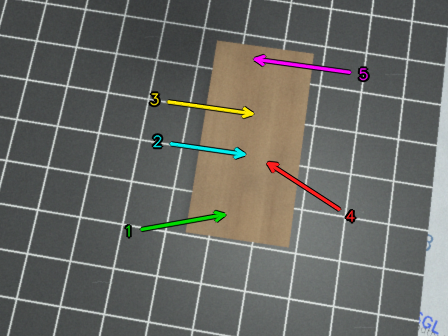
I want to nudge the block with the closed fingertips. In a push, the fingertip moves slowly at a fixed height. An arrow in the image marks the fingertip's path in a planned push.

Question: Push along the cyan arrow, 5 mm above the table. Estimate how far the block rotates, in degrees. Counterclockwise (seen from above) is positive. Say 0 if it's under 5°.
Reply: 0
